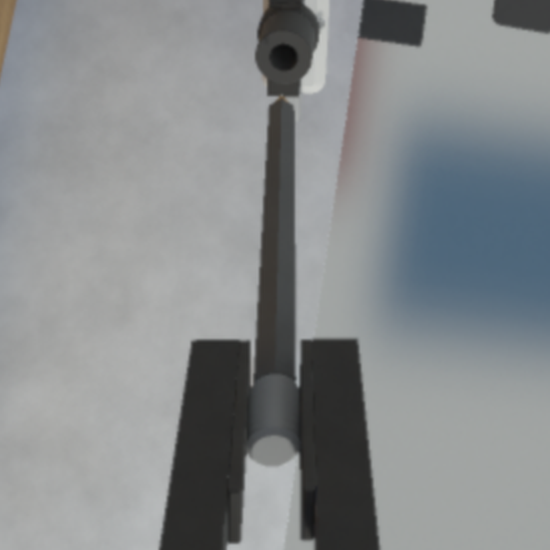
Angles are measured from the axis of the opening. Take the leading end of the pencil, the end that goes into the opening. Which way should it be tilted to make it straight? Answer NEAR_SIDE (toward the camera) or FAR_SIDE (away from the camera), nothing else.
FAR_SIDE

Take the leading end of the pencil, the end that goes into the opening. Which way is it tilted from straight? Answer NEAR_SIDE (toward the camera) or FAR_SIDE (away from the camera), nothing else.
NEAR_SIDE

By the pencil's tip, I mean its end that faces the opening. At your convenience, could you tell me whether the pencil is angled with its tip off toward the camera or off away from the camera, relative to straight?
Toward

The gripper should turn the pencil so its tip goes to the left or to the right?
So the tip goes to the right.

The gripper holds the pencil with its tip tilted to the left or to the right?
The tip is tilted to the left.

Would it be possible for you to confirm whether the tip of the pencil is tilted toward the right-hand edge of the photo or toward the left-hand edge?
It is tilted toward the left-hand edge.

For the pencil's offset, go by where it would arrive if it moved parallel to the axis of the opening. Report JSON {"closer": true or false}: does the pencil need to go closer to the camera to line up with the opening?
{"closer": true}

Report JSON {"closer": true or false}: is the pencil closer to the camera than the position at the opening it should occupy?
{"closer": false}

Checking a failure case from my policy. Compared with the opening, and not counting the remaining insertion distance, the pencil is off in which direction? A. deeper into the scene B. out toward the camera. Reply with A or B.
A
